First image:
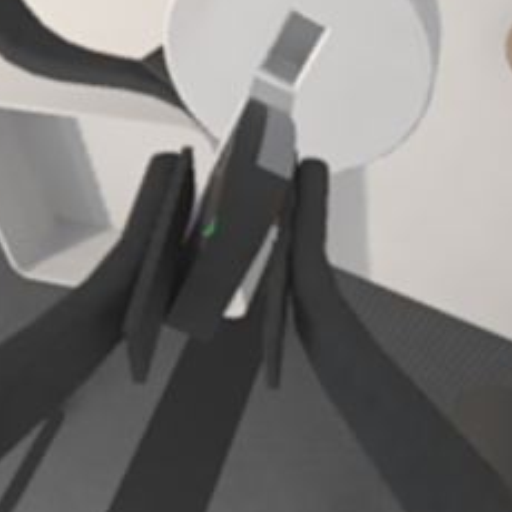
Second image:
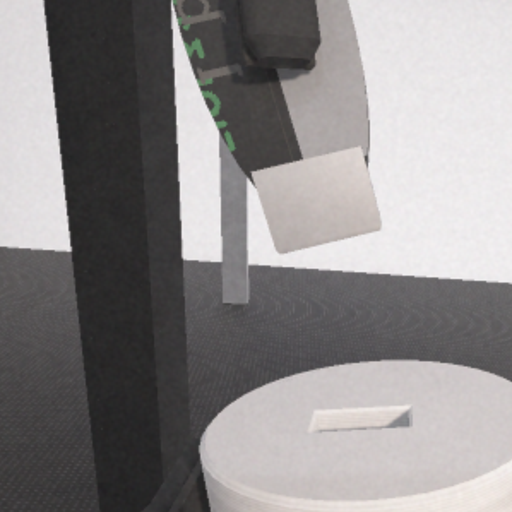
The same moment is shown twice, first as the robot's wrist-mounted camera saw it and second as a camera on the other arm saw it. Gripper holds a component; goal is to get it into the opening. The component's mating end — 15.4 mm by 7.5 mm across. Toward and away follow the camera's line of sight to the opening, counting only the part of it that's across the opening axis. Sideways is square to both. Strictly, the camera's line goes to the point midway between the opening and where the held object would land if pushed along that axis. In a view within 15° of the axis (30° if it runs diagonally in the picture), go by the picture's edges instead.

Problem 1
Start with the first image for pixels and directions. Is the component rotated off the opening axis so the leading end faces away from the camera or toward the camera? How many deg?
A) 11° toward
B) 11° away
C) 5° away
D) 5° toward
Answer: B
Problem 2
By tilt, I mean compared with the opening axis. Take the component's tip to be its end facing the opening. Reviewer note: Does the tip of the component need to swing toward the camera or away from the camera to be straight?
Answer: The tip needs to swing 11° toward the camera.
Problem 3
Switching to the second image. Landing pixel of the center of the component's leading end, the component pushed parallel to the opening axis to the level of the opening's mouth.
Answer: [349, 420]
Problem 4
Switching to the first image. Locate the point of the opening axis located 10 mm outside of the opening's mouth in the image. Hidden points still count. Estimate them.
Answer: [281, 74]
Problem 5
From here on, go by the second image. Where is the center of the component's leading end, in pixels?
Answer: [332, 241]
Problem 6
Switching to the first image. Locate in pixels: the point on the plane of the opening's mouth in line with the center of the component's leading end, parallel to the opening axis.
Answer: [295, 41]
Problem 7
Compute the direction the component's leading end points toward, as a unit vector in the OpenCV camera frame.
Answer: [0.04, -0.39, 0.92]
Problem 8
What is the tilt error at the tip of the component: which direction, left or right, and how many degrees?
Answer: Left, 5°
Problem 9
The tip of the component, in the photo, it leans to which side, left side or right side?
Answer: left
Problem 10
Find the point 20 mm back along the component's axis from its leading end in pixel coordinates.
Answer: [239, 179]
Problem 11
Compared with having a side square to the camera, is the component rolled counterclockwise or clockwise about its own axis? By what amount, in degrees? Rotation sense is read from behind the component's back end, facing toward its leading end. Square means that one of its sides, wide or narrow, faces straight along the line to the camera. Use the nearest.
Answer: 11° clockwise
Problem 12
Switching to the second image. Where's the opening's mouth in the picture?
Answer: [361, 418]
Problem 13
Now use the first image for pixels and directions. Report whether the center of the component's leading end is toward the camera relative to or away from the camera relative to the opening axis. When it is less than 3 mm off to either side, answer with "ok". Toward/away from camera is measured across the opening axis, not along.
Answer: ok
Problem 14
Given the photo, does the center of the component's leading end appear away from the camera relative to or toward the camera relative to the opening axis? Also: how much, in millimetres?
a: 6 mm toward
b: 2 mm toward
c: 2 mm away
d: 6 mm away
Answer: b
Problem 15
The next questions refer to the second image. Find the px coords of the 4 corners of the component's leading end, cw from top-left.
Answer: [280, 254], [288, 251], [381, 228], [380, 230]
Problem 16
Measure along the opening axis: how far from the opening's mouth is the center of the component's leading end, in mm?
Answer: 29 mm
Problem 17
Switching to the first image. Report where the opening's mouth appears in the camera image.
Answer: [293, 50]
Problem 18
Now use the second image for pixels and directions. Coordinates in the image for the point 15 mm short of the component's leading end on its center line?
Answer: [302, 134]
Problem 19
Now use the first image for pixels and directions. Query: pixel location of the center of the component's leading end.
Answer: [255, 120]
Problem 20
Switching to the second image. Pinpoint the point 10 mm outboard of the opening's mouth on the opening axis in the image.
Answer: [357, 361]
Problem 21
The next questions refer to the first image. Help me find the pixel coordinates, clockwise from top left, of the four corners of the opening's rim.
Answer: [292, 10], [327, 29], [293, 87], [260, 69]
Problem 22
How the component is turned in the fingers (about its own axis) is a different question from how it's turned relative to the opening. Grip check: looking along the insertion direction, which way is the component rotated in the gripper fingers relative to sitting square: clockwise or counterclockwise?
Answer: Clockwise
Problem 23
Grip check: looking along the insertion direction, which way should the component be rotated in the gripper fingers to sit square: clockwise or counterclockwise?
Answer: Counterclockwise
